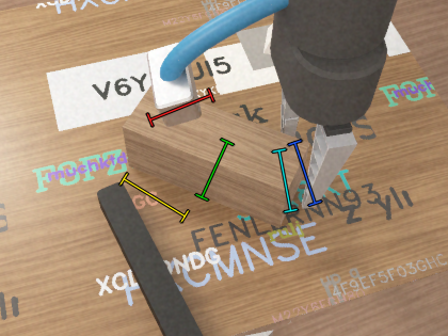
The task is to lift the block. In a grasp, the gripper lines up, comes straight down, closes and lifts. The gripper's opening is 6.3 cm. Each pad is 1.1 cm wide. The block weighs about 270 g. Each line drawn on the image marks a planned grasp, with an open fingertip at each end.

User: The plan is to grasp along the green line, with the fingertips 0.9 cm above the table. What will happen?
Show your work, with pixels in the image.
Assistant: Open fingertips: (201, 197) and (227, 142)
Way in: clear.
The fingers overlap it by 5.0 cm from their tips.
Width at the pads: 5.2 cm
Once gripped, the pads press on it head-on.
Weight: about 270 g
Center of mass: (215, 155), 0.0 cm horizontally from the middle of where it's gripped
The pads can hold that.
Answer: It's held firmly, and lifts cleanly.
